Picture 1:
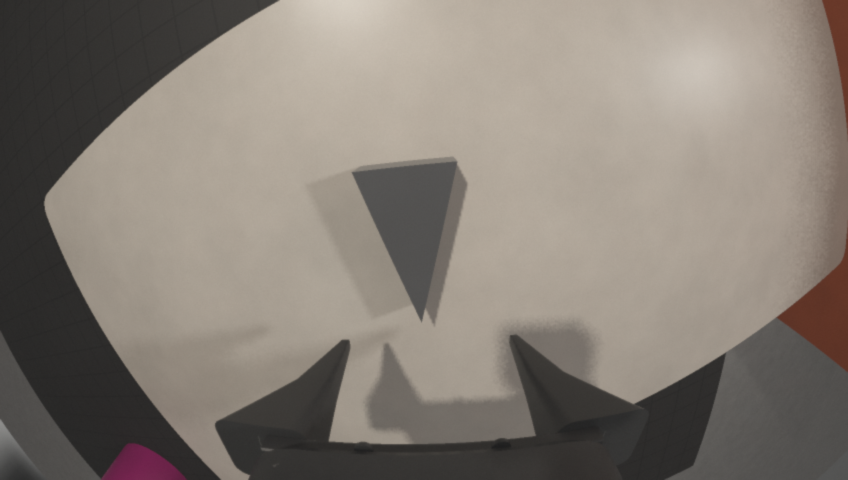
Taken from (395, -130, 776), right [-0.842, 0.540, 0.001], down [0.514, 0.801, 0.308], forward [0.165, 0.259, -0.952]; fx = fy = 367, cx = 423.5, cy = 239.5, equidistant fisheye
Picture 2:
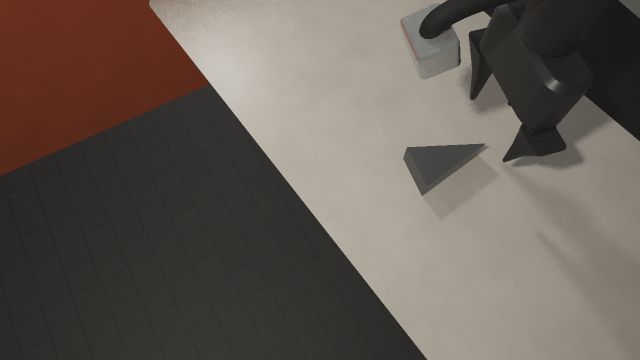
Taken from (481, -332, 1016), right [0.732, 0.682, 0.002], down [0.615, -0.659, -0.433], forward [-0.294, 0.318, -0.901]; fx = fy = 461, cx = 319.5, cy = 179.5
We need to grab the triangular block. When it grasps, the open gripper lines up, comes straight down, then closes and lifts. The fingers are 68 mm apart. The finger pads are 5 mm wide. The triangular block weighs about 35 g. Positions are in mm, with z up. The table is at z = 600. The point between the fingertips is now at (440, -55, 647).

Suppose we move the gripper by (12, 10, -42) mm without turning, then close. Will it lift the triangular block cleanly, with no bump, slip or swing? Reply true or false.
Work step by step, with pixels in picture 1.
Open fingertips: (358, 322) and (482, 319)
Their height above the table: 4 mm
Way in: clear.
Between the pads: nothing. They close 8 mm to the side of it.
Answer: false
